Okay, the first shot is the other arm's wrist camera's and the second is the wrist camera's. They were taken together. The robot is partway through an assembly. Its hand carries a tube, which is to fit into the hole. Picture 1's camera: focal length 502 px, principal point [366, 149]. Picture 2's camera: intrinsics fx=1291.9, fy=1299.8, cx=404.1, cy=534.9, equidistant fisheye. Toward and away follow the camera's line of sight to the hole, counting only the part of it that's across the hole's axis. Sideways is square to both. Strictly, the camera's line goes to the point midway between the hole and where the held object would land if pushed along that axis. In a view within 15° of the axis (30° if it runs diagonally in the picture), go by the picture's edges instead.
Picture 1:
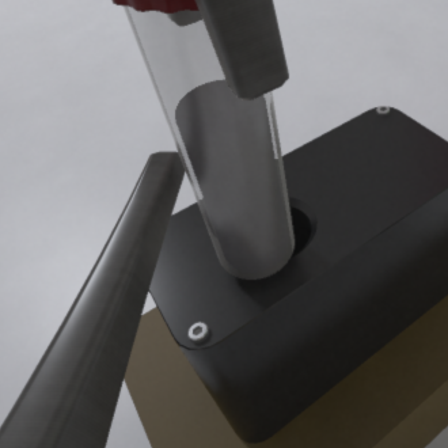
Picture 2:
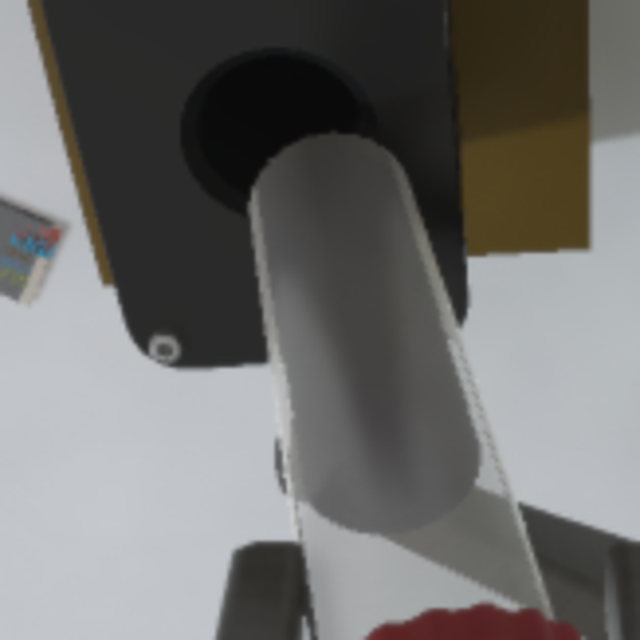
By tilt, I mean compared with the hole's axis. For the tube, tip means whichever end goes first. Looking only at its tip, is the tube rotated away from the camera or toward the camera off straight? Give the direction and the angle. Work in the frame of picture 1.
Away from the camera, 9.6°

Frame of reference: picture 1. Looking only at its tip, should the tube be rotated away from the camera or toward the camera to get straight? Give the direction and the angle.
Toward the camera, 9.6°
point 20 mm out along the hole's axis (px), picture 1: [258, 179]
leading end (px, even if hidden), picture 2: [329, 201]
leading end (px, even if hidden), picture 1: [256, 246]
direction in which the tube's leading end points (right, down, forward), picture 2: [-0.16, -0.69, 0.71]
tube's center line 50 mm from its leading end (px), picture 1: [223, 117]
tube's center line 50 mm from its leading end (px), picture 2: [388, 452]
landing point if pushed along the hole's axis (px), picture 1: [259, 254]
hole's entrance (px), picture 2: [279, 138]
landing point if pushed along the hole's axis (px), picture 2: [331, 187]

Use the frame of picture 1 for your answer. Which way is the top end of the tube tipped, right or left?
It's tipped right.

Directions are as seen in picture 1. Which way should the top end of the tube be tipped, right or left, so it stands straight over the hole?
It should be tipped left.

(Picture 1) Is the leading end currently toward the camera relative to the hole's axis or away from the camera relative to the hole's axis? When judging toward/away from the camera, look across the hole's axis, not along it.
toward

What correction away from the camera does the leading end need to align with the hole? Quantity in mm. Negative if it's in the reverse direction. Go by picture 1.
7.7
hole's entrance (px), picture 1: [273, 228]
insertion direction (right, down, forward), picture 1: [0.08, 0.76, 0.65]
